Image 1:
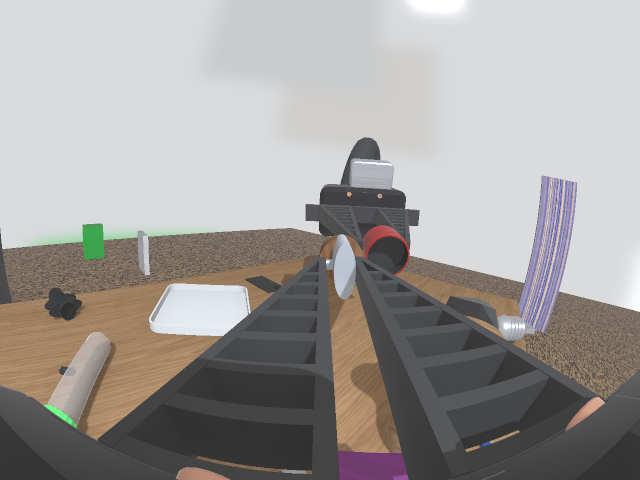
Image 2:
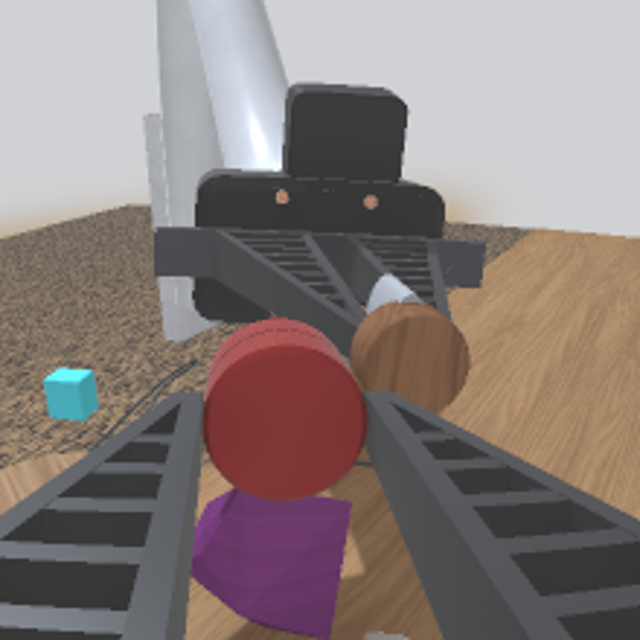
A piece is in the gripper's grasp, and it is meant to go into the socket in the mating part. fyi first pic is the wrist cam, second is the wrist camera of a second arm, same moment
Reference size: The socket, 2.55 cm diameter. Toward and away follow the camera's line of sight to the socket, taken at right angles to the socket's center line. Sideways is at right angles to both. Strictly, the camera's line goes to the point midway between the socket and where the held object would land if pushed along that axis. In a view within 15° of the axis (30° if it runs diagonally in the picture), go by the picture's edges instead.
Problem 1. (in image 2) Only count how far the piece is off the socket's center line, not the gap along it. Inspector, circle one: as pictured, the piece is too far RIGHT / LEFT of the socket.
Right

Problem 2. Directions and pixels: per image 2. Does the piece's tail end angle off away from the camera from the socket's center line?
no

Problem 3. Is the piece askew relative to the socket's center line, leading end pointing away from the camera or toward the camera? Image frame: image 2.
away
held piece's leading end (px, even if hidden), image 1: (340, 254)
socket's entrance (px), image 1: (388, 256)
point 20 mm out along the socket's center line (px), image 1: (395, 269)
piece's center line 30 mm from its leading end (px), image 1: (344, 272)
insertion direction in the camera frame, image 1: [0.05, -0.28, 0.96]
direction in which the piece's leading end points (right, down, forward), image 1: [0.00, -0.22, 0.98]
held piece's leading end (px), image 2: (417, 368)
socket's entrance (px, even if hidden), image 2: (277, 387)
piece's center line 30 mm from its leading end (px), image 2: (384, 329)
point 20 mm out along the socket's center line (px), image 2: (272, 362)
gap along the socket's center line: 5.7 mm
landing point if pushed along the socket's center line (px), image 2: (424, 376)
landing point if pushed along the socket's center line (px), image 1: (340, 251)

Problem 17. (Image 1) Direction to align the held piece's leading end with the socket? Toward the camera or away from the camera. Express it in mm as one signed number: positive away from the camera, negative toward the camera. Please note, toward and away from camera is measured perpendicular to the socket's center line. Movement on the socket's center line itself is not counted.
13.4

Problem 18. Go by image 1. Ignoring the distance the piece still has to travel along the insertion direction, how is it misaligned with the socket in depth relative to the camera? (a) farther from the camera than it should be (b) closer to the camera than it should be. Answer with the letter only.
b

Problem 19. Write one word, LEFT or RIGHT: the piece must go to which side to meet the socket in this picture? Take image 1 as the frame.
RIGHT
